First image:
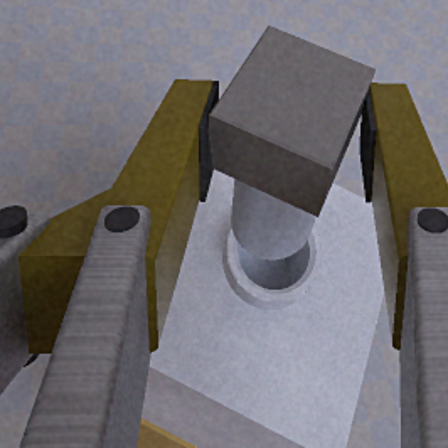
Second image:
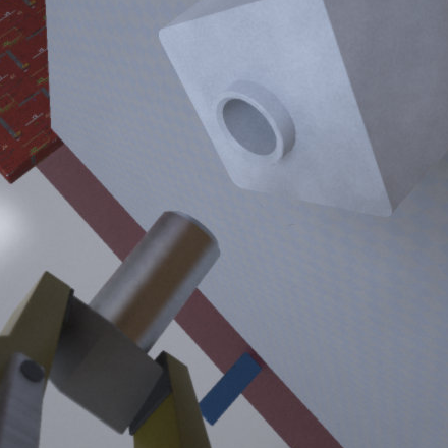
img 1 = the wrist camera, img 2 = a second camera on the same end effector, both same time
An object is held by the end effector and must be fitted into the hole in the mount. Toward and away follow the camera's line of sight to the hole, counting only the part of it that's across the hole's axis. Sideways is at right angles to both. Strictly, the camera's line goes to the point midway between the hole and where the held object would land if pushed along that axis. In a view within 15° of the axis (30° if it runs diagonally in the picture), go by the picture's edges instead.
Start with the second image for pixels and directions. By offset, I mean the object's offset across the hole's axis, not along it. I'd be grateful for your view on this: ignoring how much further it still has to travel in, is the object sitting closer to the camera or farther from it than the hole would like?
closer
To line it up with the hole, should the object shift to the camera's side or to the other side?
the other side
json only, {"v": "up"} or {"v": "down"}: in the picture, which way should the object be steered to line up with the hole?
{"v": "up"}
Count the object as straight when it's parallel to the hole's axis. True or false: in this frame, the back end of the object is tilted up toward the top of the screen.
False
